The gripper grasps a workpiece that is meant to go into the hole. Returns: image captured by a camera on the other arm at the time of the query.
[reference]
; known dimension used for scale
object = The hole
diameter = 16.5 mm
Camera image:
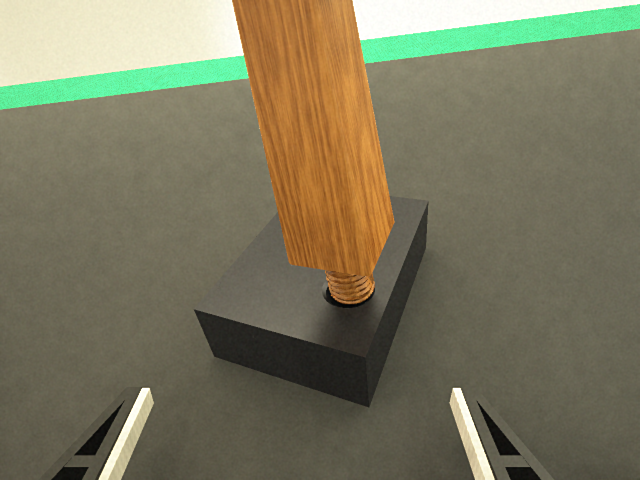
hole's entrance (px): (348,288)
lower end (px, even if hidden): (352,288)
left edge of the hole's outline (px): (325,290)
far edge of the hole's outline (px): (346,273)
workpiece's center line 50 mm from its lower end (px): (326,162)
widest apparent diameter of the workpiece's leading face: 41 px
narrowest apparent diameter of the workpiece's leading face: 30 px
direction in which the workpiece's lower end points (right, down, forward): [0.19, 0.76, 0.62]
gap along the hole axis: 2.0 mm
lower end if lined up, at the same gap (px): (347,284)

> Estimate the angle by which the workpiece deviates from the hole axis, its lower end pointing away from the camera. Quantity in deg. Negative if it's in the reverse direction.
2

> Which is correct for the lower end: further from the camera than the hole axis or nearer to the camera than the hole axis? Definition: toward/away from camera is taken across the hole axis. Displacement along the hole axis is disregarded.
nearer

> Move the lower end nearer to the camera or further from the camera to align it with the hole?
further

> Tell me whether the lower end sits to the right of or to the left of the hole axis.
right

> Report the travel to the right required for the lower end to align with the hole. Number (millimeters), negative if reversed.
-1.4

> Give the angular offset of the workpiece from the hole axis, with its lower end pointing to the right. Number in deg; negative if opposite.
4
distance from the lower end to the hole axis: 2.6 mm
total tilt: 5°
